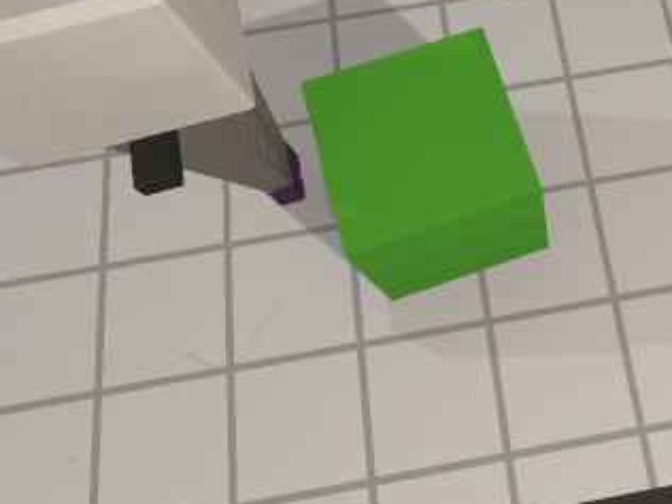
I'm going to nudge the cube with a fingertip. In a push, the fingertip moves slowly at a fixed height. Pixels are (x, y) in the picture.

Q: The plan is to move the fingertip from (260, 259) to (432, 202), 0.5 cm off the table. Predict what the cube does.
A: It slides along with almost no turn.
